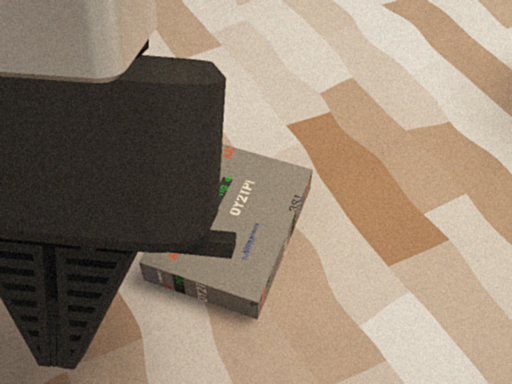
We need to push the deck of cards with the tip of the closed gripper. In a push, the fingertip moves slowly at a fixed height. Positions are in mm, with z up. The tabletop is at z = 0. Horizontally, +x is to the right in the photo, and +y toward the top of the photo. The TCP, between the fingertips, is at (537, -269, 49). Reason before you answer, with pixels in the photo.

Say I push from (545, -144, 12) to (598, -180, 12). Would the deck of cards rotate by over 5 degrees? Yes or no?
Center of mass: (231, 222)
Path: (141, 167) to (237, 222)
The line of the push goes through the center of mass.
That leaves almost no lever to turn it.
Answer: No
